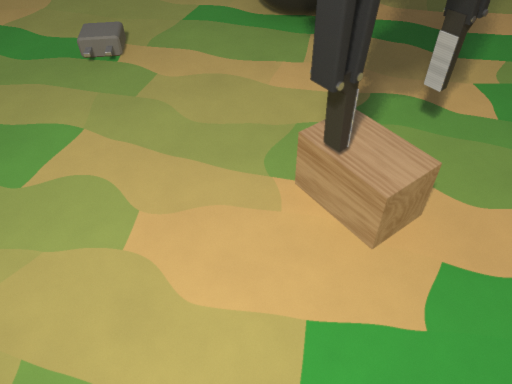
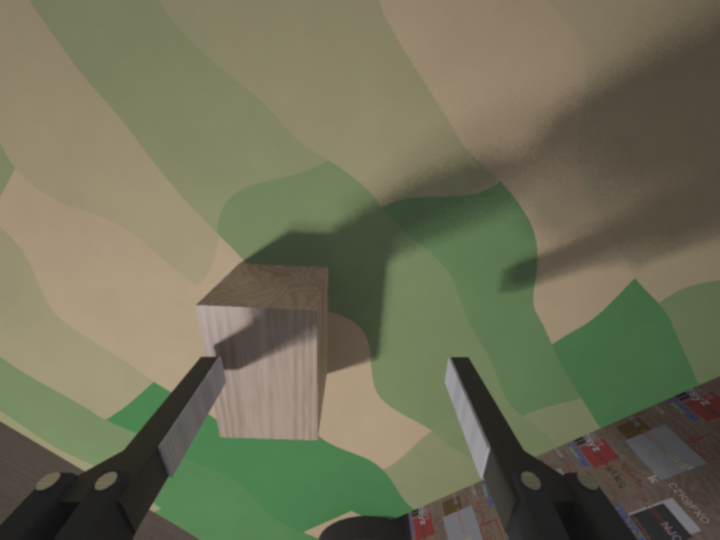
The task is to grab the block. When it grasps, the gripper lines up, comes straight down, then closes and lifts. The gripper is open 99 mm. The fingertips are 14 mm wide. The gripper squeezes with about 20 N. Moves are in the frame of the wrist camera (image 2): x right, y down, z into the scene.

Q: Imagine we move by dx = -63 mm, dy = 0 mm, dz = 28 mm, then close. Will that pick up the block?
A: No

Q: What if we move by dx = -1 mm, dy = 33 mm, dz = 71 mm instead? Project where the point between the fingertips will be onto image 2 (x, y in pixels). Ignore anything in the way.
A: (342, 382)

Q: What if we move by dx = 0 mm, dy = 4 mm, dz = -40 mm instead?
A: (325, 426)

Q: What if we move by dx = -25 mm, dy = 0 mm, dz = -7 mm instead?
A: (274, 375)

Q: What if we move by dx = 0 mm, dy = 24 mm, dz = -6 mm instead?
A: (334, 430)

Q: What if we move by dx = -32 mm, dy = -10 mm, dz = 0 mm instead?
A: (263, 346)

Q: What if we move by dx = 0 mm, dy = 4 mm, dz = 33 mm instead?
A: (340, 355)

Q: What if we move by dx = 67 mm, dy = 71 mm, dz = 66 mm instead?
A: (442, 442)
